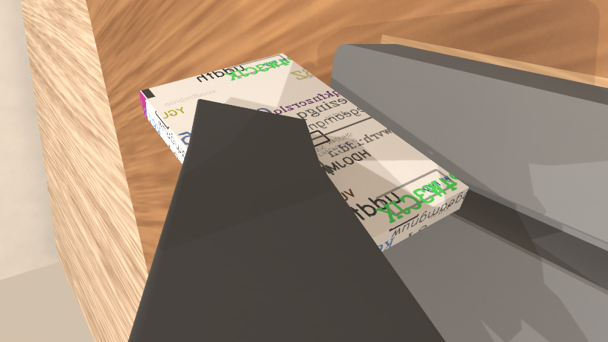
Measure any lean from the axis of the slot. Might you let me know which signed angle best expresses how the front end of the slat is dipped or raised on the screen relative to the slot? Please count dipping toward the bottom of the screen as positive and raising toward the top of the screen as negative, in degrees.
-9°
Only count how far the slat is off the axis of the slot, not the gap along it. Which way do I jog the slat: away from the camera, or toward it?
toward
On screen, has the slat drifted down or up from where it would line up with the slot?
Up
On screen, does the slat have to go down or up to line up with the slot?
Down
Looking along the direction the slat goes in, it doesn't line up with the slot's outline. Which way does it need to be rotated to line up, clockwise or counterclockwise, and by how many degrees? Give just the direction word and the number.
counterclockwise 14
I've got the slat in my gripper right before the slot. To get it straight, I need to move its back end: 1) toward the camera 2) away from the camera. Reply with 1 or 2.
1
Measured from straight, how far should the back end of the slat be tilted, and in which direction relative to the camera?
8°, toward the camera
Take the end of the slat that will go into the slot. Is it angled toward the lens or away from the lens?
Toward the lens
